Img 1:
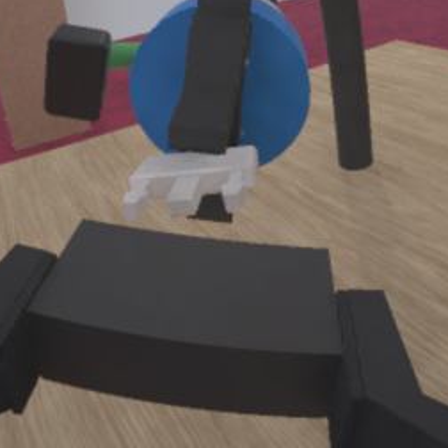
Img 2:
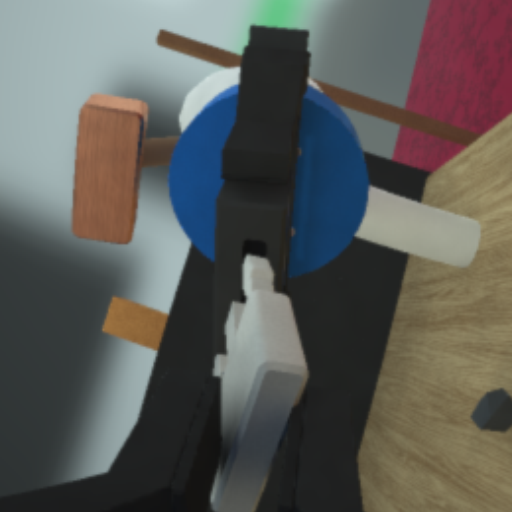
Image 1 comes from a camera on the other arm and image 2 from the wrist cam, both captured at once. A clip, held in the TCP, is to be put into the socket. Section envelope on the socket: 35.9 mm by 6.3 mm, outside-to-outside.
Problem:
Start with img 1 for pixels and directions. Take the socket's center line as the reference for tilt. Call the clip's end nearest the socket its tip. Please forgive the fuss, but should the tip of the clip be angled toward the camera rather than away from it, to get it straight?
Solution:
No

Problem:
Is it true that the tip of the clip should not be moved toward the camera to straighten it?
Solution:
Yes

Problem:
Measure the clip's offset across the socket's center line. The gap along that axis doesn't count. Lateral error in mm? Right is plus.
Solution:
-10.6 mm
